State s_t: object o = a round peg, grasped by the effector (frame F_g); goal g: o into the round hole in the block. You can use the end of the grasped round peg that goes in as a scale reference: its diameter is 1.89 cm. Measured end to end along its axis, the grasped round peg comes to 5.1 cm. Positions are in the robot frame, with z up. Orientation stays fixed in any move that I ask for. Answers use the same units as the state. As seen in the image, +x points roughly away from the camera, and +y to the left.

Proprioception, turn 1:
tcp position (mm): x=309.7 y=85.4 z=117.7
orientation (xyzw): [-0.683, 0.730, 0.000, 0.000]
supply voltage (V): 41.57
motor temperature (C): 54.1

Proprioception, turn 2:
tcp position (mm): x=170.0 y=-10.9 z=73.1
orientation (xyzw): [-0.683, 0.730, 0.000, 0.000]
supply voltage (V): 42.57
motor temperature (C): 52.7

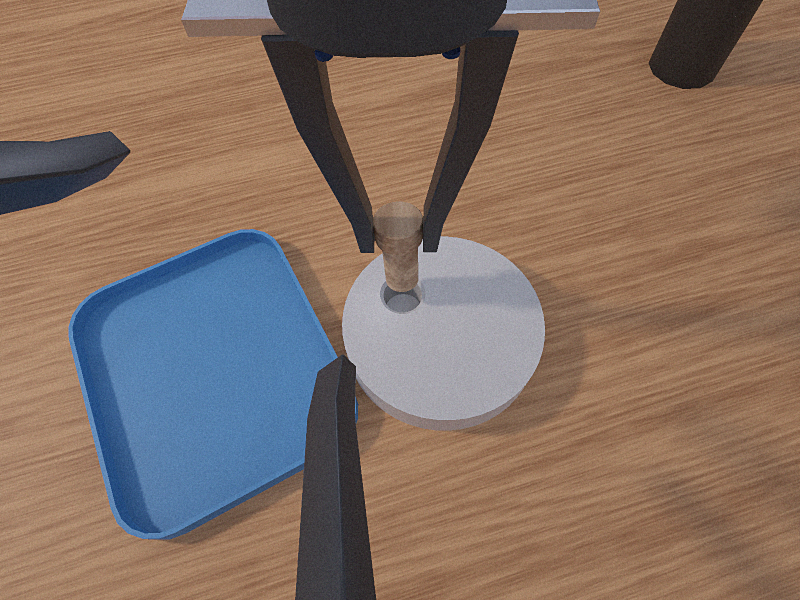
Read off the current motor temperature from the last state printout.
52.7 C
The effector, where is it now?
x=170.0 y=-10.9 z=73.1
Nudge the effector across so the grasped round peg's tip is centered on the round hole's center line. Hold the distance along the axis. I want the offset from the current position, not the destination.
x=-1.9 y=0.1 z=0.0
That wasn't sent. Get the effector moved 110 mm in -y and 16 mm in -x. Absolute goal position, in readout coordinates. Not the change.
x=154.0 y=-120.9 z=73.1
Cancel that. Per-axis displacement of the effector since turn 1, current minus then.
x=-139.7 y=-96.3 z=-44.6
